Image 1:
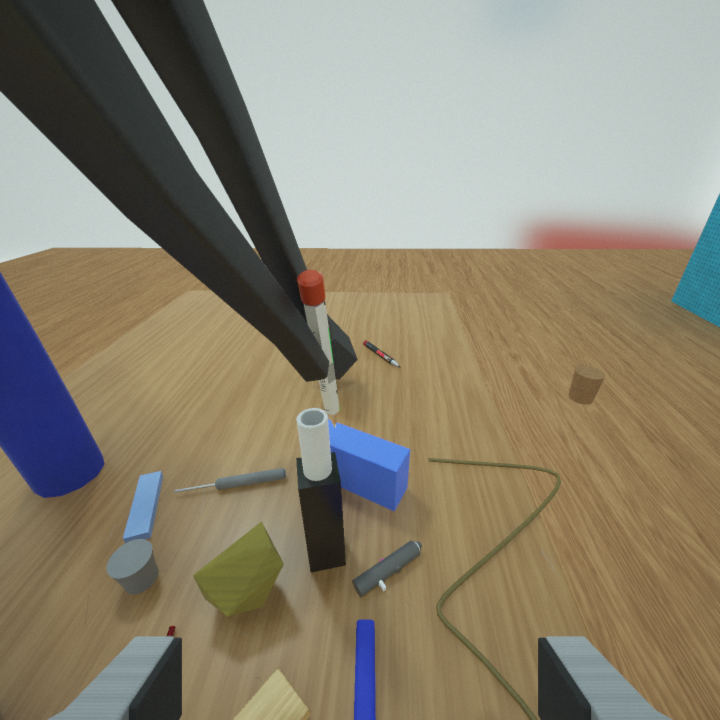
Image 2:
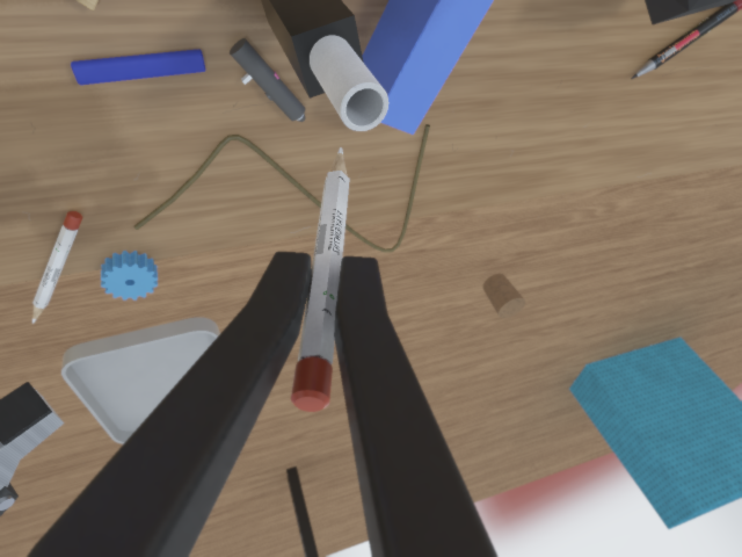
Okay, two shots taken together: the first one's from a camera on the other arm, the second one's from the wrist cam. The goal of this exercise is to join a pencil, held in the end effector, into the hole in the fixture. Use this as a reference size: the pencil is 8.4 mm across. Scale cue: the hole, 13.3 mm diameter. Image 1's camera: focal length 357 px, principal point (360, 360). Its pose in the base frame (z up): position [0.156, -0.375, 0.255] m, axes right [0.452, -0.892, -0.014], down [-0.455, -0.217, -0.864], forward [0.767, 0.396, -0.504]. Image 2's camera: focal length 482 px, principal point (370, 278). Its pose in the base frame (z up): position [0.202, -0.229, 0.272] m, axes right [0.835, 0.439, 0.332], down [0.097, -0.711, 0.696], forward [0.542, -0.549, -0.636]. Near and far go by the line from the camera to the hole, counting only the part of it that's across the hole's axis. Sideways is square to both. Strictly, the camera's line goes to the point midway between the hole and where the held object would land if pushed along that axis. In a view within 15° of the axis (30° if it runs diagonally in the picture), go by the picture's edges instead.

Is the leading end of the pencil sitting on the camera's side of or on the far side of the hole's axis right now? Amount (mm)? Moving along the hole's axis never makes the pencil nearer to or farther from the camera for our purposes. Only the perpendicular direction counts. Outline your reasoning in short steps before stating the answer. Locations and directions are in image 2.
Image 2: leading end at (340, 148), hole at (365, 108)
Image 1: leading end at (335, 427), hole at (312, 417)
Let g be the gap along the axis, d the offset away from image 2's camera, and s the offset to the right in image 2
s ≈ -14.3 mm
In image 2 it looks 5.8 mm out along the axis: 0.55 g + 0.83 d + 0.06 s = 5.8
In image 1 it looks -6.6 mm out along the axis: 0.78 g + 0.18 d + 0.6 s = -6.6
Solving: g = 0.8 mm, d = 7.5 mm
Answer: far side, 7.5 mm
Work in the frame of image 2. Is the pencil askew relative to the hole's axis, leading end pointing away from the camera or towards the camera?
away
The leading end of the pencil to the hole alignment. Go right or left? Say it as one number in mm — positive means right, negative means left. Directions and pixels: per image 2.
14.3
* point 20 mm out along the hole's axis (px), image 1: (309, 387)
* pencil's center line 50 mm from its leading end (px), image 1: (325, 370)
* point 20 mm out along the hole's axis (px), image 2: (385, 138)
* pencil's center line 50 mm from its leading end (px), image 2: (329, 244)
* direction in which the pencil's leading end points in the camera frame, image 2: [0.02, -0.73, 0.69]
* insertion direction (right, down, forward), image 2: [-0.33, -0.70, 0.64]
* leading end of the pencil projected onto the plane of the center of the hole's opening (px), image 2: (340, 147)
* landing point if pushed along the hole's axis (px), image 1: (335, 428)
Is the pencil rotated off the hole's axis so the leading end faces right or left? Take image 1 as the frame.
right
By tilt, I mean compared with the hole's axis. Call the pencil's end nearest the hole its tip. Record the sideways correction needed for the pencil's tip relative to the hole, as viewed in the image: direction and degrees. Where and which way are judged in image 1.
Left, 4°
